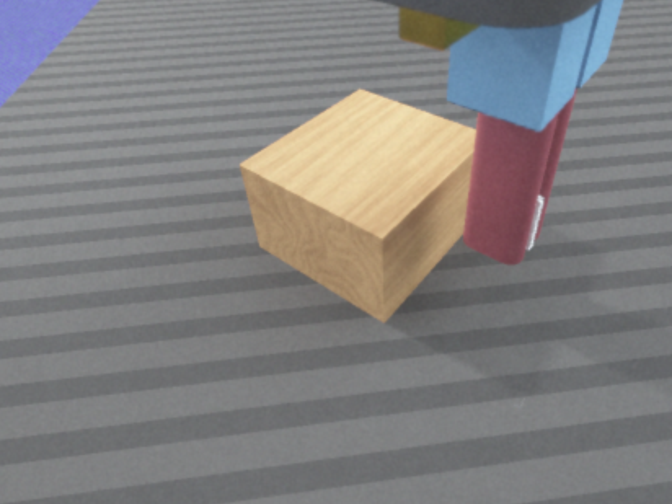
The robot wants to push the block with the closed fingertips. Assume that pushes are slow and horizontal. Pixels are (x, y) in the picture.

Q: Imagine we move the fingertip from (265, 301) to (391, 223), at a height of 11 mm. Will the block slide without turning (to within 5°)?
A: No.
